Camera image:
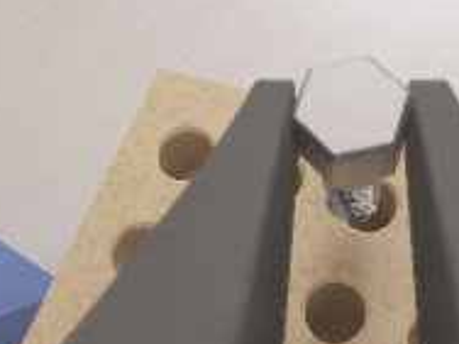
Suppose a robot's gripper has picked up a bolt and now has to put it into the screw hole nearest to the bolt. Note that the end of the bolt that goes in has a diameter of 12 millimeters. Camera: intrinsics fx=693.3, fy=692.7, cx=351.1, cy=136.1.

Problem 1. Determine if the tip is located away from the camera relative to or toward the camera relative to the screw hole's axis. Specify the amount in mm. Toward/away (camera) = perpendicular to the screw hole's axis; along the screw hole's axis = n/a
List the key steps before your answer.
Tip at (351, 198), screw hole at (368, 204)
Gap along the axis ≈ 6.5 mm
Pushed straight in, it lands at (351, 209)
Its miss has a component of 5.6 px toward the camera
Scale that way ≈ 4.15 px/mm
Offset = 5.6 / 4.15 = 1.3 mm
Final answer: Toward, 1.3 mm

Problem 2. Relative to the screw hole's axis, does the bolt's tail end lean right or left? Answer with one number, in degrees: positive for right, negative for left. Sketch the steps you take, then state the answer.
Tip at (351, 198)
30 mm back along its center line: (351, 136)
If it were straight, that would be at (350, 136)
The difference has a component of 1.3 px right
At about 5.6 px/mm, that's 1.3 / 5.6 = 0.2 mm
Its tail end leans asin(0.2 / 30) = 0° that way
Final answer: 0

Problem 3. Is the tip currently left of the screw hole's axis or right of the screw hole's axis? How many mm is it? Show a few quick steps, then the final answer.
Tip at (351, 198), screw hole at (368, 204)
Gap along the axis ≈ 6.5 mm
Pushed straight in, it lands at (351, 209)
Its miss has a component of 16.3 px left
Scale that way ≈ 4.42 px/mm
Offset = 16.3 / 4.42 = 3.7 mm
Final answer: Left, 3.7 mm

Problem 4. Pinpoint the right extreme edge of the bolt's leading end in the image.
(378, 199)

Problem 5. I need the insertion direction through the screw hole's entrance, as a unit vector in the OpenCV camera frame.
[0.01, 0.45, 0.89]
